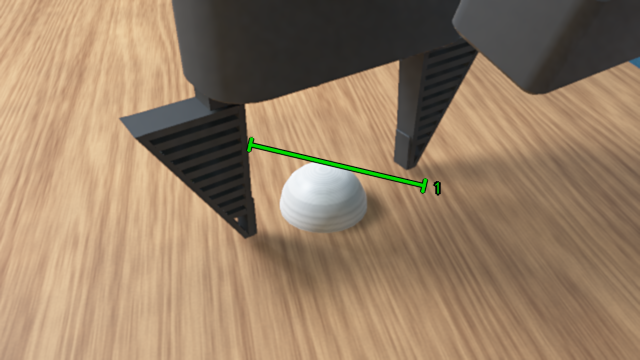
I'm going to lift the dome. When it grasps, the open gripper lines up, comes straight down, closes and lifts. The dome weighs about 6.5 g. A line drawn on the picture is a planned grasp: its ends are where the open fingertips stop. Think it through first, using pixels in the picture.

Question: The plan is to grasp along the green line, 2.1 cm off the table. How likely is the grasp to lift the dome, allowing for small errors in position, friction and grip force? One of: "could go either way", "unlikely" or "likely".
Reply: Open fingertips: (250, 144) and (424, 185)
Way in: clear.
Between the pads: nothing. They close 0.3 cm short of it.
Answer: unlikely
